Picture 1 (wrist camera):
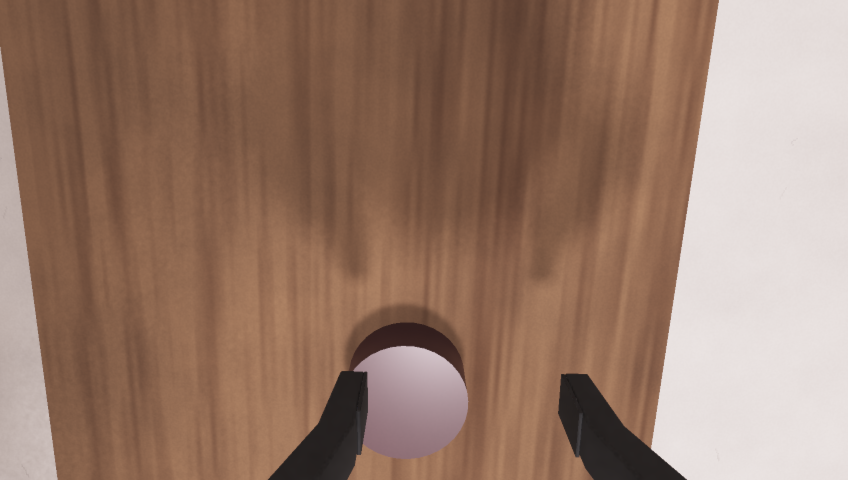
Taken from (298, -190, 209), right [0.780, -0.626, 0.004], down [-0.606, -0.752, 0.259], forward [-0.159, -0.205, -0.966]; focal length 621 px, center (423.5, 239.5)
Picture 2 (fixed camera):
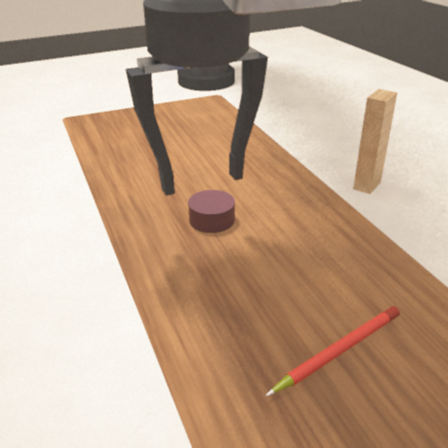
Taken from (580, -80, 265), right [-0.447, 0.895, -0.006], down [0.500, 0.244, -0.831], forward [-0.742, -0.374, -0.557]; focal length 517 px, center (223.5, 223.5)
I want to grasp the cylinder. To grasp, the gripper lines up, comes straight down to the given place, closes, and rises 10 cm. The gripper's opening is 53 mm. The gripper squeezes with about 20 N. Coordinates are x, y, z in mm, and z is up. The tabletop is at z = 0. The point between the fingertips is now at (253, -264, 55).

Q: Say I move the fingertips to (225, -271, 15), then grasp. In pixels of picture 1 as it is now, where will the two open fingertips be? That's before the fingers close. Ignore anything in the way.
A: (328, 396) and (481, 398)

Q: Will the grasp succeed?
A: Yes.

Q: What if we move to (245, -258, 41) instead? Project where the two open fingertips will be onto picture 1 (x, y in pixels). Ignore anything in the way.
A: (338, 370) and (516, 372)

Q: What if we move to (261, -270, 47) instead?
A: (404, 376) and (588, 378)

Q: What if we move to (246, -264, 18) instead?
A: (359, 350) and (517, 352)

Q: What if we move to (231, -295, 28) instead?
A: (383, 455) and (542, 456)

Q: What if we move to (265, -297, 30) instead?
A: (467, 404) and (631, 406)

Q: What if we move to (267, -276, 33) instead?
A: (433, 358) and (603, 360)

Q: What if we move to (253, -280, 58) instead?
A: (404, 438) and (595, 440)
